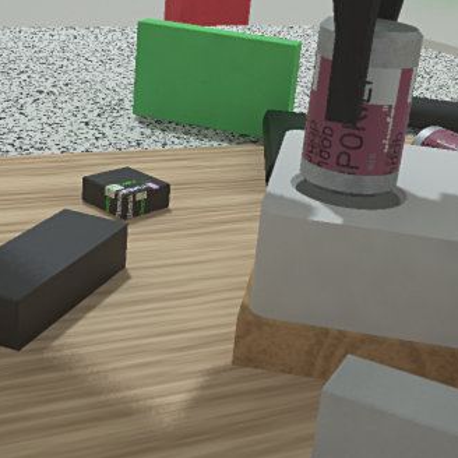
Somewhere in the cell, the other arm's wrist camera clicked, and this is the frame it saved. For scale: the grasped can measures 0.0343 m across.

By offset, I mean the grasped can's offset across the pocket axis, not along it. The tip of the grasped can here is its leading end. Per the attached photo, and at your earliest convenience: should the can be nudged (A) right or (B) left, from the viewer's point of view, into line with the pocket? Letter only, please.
A
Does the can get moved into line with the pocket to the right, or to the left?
right
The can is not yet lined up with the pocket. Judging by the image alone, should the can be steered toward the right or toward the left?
Toward the right
